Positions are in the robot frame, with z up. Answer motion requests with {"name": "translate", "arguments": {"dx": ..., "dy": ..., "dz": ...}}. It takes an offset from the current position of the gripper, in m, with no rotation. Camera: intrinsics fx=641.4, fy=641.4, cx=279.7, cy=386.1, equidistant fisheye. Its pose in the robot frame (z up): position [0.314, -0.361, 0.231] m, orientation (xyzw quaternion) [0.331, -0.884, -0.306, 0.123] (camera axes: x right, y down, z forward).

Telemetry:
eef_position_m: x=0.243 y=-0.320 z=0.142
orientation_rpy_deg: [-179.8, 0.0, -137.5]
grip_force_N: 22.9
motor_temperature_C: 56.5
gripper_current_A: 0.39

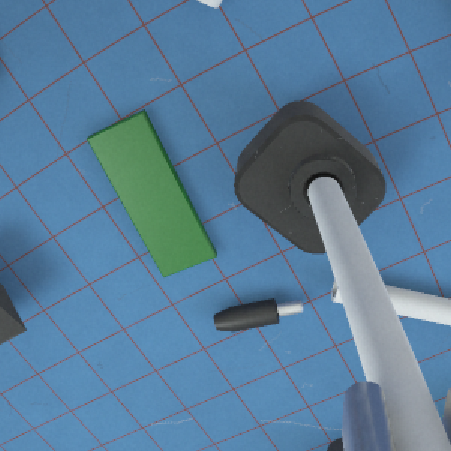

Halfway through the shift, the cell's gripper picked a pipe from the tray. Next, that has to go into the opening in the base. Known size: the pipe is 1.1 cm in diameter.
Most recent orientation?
[-179.8, 0.0, -137.5]

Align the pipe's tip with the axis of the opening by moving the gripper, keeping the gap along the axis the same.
{"name": "translate", "arguments": {"dx": 0.000, "dy": 0.000, "dz": 0.000}}
